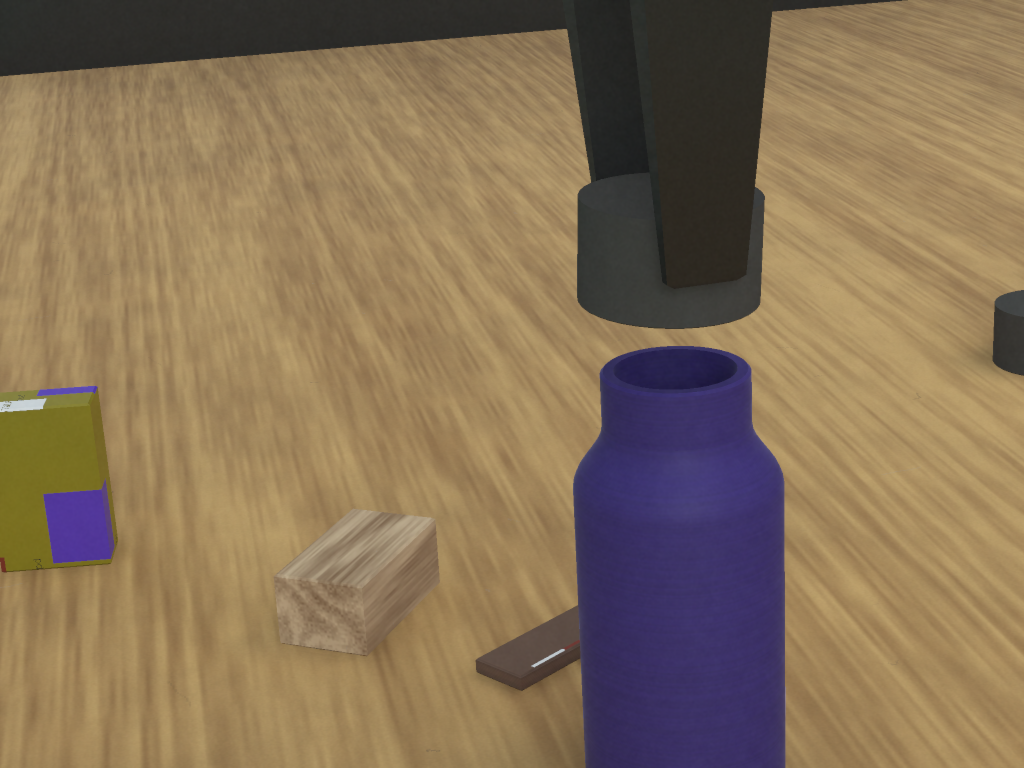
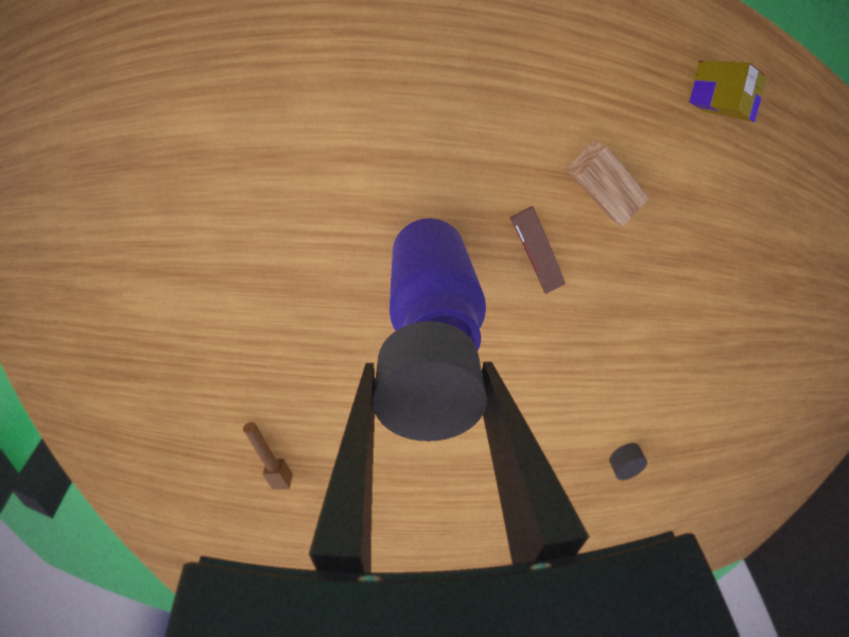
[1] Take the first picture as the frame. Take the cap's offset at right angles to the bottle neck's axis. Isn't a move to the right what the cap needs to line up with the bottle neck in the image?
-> Yes

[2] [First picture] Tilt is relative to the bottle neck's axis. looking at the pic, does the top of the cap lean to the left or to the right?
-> right

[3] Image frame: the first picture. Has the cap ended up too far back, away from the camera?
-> No
